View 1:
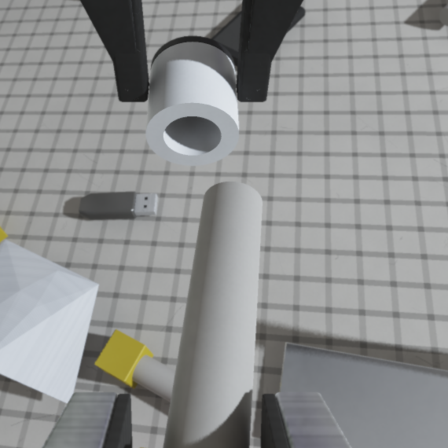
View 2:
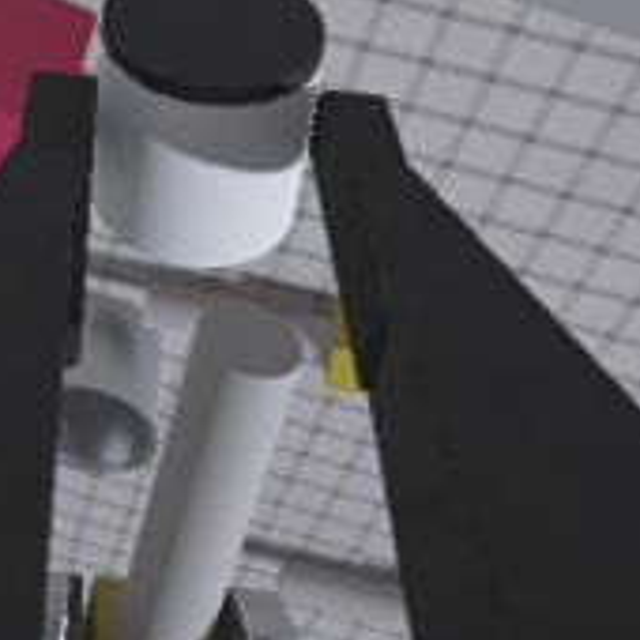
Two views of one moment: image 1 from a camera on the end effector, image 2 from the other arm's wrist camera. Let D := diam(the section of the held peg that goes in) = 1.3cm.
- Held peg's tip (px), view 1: x=232, y=202
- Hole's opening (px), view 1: x=192, y=136
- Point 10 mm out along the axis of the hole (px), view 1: x=192, y=168
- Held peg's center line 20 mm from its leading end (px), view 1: x=224, y=278
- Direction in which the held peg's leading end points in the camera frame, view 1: [0.13, -0.73, 0.67]
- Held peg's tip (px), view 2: x=249, y=339
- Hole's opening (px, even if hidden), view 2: x=191, y=191
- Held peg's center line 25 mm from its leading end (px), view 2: x=204, y=487
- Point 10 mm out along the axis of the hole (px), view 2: x=183, y=254
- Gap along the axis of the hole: 21 mm
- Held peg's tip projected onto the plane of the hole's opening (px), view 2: x=272, y=210
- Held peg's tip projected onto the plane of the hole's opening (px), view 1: x=229, y=130
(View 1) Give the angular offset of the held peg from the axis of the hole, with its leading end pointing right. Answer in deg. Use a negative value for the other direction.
7.0
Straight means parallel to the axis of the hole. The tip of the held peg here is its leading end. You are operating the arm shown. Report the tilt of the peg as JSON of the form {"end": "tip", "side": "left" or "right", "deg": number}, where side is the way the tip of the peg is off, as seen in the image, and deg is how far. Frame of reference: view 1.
{"end": "tip", "side": "right", "deg": 7.0}
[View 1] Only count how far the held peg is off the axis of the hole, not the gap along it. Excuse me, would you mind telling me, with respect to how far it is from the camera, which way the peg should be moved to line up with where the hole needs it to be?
Farther from the camera
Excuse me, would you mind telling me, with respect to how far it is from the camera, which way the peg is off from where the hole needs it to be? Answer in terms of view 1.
Too near the camera
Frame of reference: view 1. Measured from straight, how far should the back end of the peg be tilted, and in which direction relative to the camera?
8.7°, away from the camera
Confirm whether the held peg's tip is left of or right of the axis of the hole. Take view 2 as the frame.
Right
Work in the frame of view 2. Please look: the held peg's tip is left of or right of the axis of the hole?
Right
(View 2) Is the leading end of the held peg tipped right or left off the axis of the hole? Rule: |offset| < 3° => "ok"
Right
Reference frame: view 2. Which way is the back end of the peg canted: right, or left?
It's canted left.
